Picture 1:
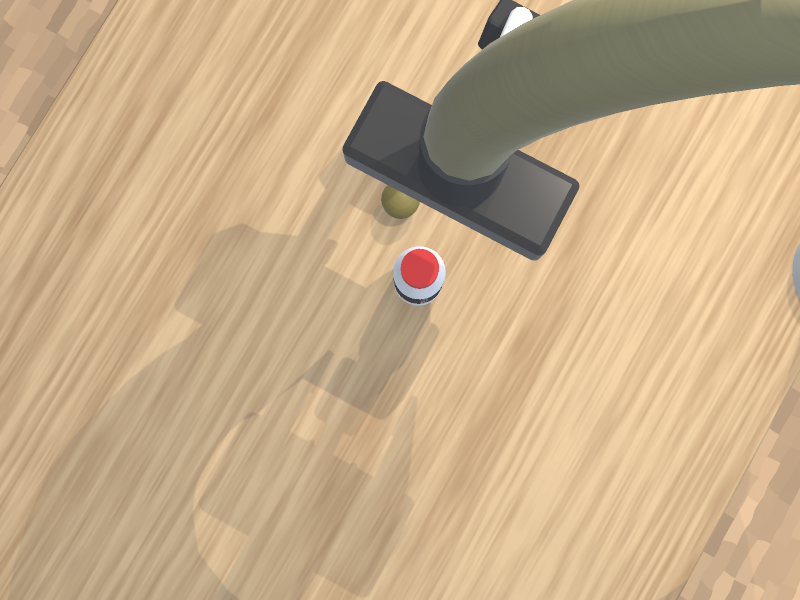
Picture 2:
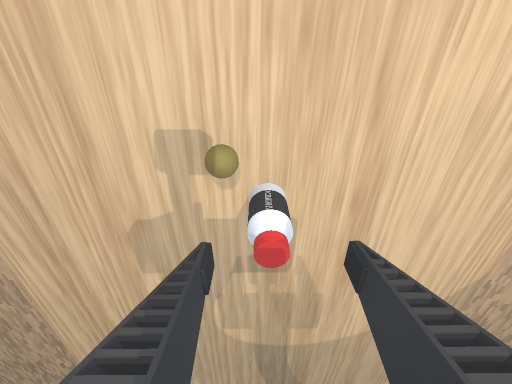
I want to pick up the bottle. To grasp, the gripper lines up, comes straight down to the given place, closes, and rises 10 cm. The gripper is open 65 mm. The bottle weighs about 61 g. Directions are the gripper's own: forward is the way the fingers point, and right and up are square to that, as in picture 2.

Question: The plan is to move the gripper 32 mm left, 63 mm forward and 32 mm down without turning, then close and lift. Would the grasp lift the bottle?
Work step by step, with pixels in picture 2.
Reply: Open fingertips: (191, 227) and (271, 226)
Their height above the table: 64 mm
Way in: a finger hits the bottle at (275, 240).
Answer: No.
